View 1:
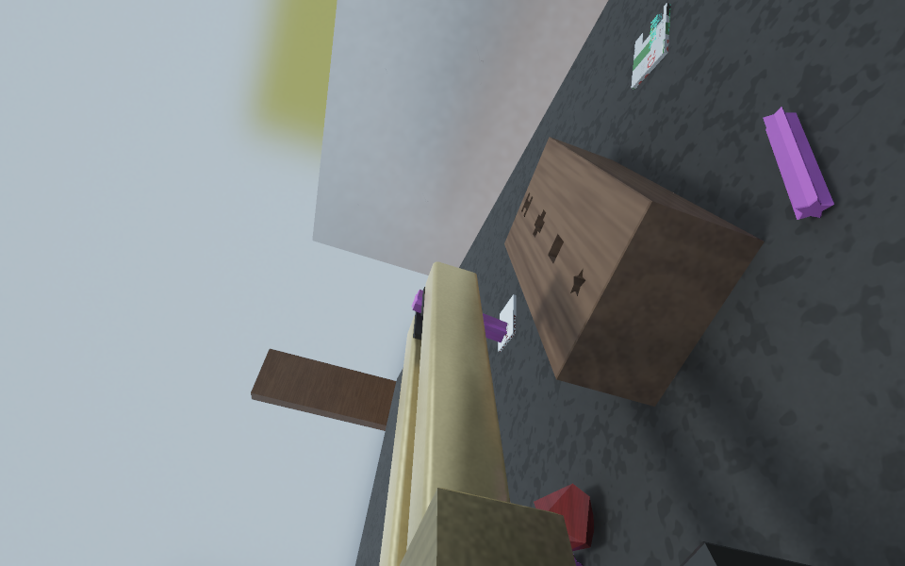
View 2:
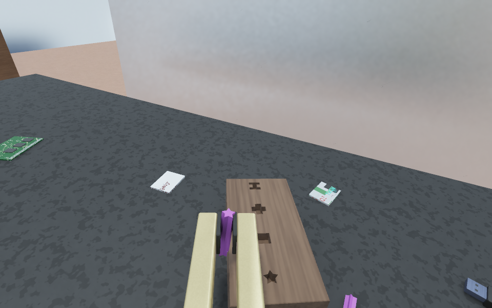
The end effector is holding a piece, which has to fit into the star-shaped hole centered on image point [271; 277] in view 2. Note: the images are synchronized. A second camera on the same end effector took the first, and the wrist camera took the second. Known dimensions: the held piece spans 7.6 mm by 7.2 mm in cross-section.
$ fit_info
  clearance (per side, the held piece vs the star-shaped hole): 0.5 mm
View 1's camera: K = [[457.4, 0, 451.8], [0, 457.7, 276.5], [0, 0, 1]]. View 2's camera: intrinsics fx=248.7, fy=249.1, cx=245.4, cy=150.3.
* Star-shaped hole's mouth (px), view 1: [577, 282]
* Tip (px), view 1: [503, 333]
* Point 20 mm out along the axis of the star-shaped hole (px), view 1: [519, 264]
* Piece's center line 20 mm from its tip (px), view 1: [452, 313]
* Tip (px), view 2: [222, 252]
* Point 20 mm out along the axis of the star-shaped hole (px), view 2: [274, 257]
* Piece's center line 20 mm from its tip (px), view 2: [226, 230]
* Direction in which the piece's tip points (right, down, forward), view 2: [-0.14, 0.85, 0.51]
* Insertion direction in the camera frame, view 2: [-0.06, 0.85, 0.52]
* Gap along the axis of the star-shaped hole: 11.6 mm
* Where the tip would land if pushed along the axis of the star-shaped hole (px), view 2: [222, 263]
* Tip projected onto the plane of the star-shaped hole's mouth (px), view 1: [533, 341]
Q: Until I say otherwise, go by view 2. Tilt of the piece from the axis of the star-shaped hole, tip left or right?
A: Left
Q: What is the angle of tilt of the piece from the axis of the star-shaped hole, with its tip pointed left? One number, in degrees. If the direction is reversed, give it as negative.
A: 5
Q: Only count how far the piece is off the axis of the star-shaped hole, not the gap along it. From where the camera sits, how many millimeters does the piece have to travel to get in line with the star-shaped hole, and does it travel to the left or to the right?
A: 31.6 mm, to the right
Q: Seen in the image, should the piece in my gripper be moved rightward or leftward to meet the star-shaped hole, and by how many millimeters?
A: Rightward, 31.6 mm
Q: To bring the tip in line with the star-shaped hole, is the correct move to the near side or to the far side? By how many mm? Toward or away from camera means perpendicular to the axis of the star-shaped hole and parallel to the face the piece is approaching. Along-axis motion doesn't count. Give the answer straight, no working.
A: 5.3 mm to the near side
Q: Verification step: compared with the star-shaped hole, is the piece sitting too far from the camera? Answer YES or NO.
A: YES
